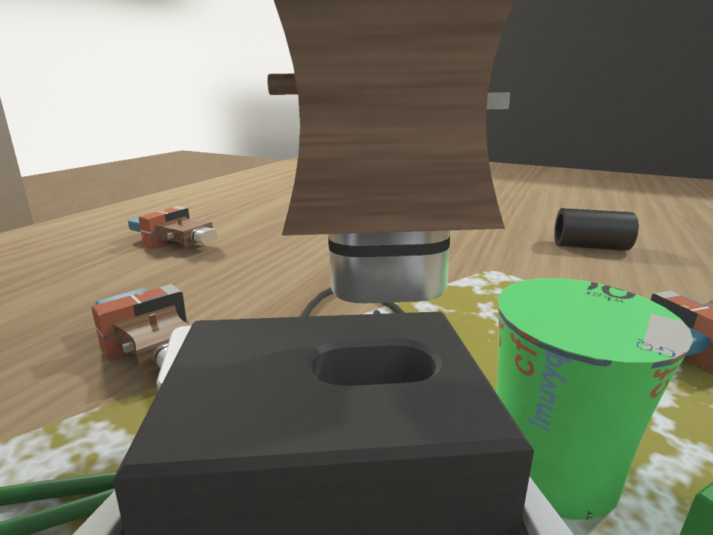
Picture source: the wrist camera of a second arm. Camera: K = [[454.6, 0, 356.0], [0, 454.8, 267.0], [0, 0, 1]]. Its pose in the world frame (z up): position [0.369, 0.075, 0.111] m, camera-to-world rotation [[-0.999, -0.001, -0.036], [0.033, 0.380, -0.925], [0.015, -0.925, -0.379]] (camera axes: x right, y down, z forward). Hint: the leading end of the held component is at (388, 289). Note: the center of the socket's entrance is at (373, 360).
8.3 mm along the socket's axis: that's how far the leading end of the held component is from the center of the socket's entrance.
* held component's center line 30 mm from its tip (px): (389, 45)
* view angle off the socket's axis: 58.8°
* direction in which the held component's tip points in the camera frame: [0.02, 0.94, 0.34]
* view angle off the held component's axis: 67.3°
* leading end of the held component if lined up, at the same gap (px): (375, 302)
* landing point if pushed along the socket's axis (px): (386, 344)
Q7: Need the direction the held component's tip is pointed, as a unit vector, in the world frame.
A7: [-0.03, 0.04, -1.00]
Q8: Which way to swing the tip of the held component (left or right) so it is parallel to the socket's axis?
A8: left
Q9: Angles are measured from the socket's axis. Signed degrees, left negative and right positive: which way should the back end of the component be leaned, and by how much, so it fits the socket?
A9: +1.8°
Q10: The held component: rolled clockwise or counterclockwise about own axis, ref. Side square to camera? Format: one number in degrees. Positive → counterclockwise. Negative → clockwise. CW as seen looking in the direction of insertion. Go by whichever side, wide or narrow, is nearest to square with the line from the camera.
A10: 6.0
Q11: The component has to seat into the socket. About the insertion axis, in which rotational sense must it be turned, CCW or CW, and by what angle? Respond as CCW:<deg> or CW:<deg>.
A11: CCW:4.0
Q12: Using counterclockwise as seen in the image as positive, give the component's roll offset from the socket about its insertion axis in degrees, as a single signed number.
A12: -4.0
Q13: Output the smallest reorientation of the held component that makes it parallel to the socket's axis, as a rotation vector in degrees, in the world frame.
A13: [0, -2, 0]
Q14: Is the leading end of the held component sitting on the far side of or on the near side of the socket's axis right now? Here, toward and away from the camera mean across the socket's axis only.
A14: far side
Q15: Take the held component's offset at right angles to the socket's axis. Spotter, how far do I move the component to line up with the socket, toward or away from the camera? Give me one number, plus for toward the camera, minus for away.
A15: +4.4 mm
